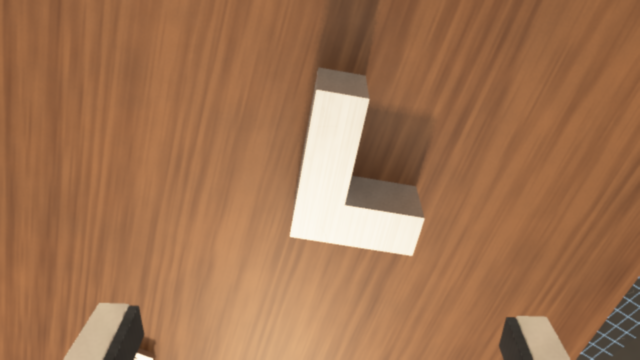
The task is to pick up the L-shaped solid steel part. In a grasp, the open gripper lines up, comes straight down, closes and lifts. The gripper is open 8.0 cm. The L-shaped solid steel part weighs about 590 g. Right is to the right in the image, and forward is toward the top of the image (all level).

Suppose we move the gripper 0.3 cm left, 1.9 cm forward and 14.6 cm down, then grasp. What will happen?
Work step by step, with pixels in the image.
Open fingertips: (230, 50) and (411, 55)
Their height above the table: 0.7 cm
Way in: clear.
Between the pads: nothing. They close 0.4 cm to the side of it.
Answer: The fingers miss it, and close on air.
